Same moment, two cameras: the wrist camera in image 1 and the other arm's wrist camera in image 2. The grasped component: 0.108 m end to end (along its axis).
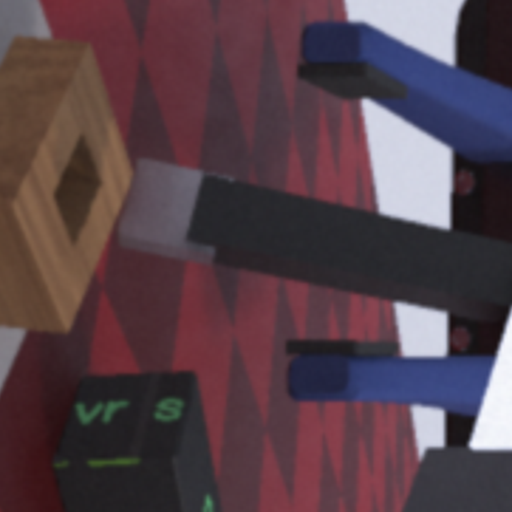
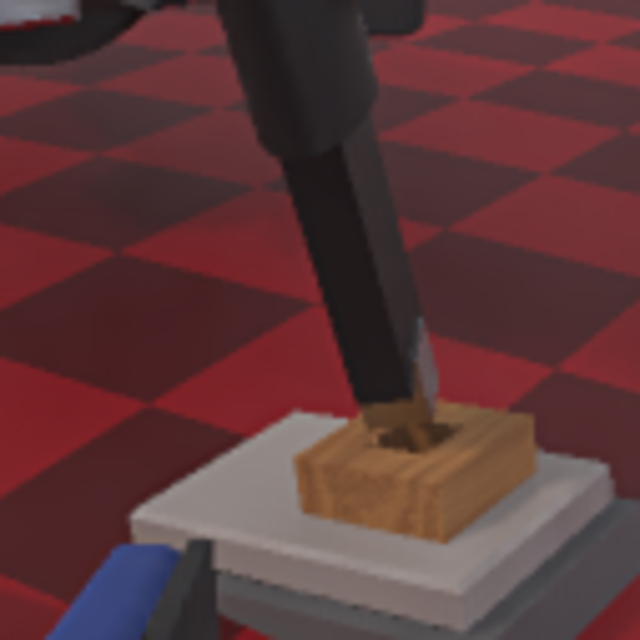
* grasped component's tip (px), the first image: (127, 202)
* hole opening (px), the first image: (78, 188)
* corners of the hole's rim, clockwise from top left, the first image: (83, 130), (101, 183), (74, 246), (53, 194)
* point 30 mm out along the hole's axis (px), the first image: (370, 217)
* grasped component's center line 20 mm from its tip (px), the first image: (320, 244)
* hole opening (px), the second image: (414, 435)
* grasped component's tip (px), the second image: (403, 406)
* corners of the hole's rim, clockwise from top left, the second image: (366, 444), (405, 418), (462, 427), (423, 454)
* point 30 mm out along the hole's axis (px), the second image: (386, 196)
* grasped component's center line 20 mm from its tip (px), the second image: (365, 270)
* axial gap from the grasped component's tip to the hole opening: 4.6 mm
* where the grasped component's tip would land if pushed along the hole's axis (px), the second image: (407, 441)
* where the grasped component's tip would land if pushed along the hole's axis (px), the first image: (83, 197)
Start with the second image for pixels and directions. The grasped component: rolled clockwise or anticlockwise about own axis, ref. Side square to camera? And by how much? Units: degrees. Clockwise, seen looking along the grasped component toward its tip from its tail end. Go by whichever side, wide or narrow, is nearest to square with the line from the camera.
Hard to tell from this view: somewhere between 30.0 degrees clockwise and 5.0 degrees anticlockwise. I'd look again from closer, or from another side.
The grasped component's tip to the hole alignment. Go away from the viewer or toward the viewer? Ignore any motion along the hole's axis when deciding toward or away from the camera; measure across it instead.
away
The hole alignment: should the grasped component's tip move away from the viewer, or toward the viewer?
away
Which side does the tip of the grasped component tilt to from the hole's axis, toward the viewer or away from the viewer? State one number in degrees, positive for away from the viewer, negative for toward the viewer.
16.7
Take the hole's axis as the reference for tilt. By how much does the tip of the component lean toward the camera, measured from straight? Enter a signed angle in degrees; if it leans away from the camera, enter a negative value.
-16.7°
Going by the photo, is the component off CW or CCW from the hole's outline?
It's off 25.7° CCW.
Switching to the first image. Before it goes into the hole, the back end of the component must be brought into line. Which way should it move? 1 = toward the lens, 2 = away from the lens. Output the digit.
1
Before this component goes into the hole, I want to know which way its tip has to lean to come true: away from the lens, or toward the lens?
Away from the lens
